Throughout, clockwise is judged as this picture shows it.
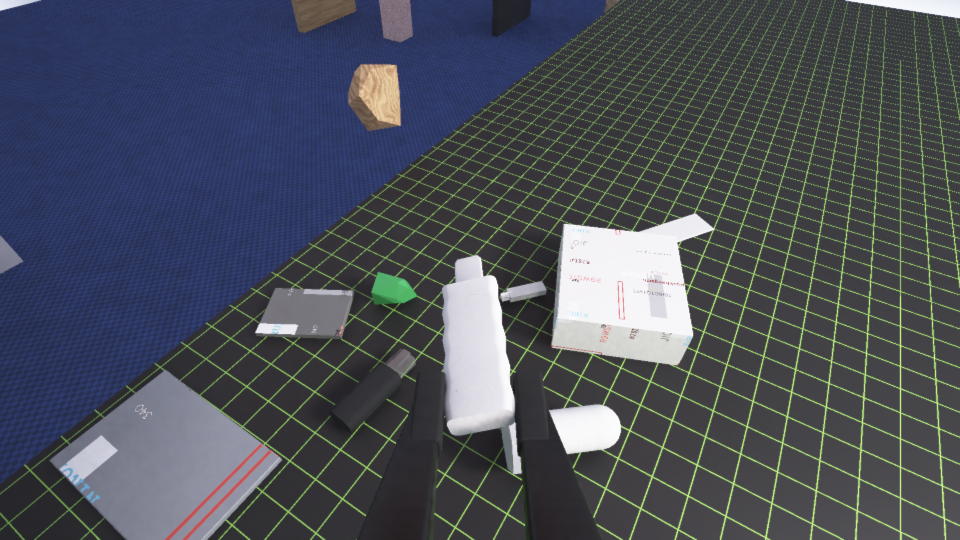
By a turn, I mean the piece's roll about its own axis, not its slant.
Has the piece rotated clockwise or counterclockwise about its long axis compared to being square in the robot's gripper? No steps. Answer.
Counterclockwise
